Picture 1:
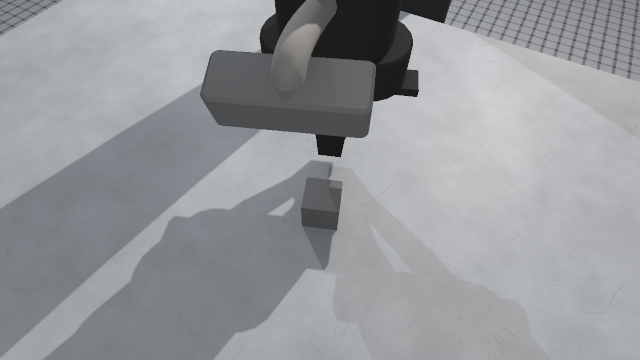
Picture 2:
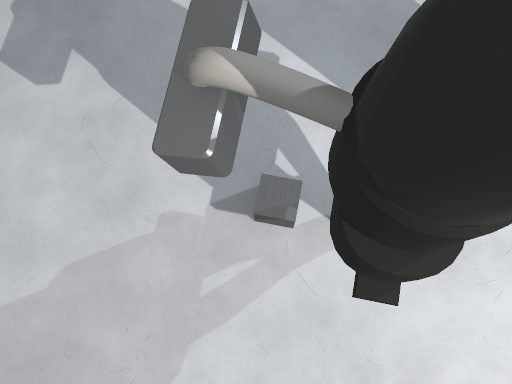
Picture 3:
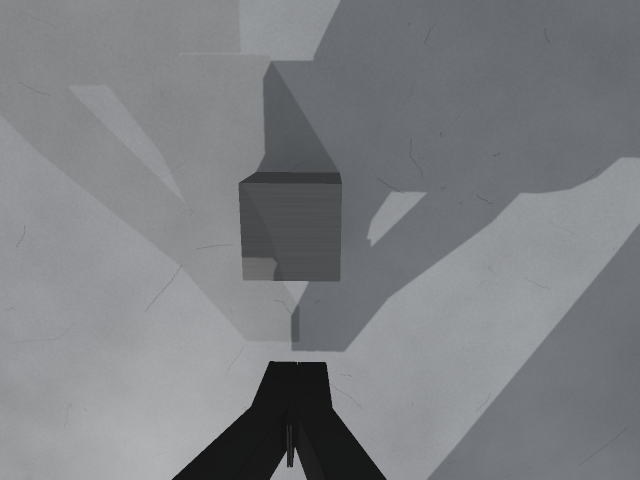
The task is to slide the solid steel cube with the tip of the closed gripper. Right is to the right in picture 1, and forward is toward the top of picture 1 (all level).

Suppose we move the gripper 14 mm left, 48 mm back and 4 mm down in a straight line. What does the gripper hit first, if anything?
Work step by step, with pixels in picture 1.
Path of the gripper's tip: (330, 149) to (313, 199)
Height above the table: 12 mm to 8 mm
After 35 mm, a finger hits the solid steel cube at (306, 177).
Answer: The solid steel cube
